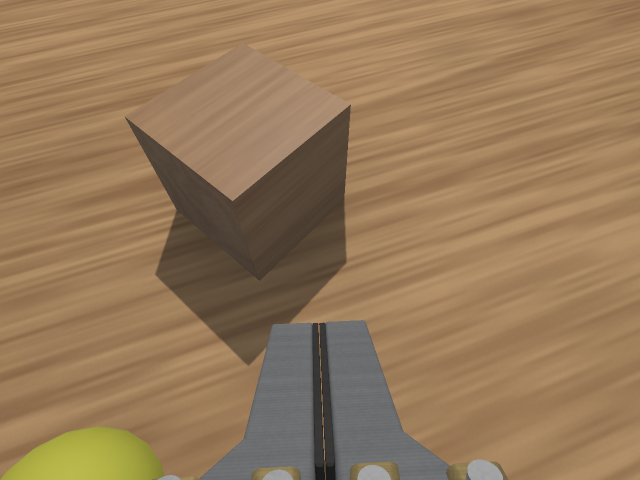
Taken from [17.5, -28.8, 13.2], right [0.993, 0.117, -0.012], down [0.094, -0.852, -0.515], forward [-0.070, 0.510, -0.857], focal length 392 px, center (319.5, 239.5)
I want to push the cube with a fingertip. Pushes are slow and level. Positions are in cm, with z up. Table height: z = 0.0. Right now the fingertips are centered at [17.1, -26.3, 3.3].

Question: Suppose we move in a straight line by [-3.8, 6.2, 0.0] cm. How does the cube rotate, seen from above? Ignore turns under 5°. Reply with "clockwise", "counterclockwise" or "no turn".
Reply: clockwise

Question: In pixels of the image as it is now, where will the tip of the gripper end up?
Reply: [230, 158]

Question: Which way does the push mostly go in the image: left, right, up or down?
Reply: up

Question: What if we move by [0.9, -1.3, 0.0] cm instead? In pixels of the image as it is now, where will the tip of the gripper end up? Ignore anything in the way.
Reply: [352, 417]
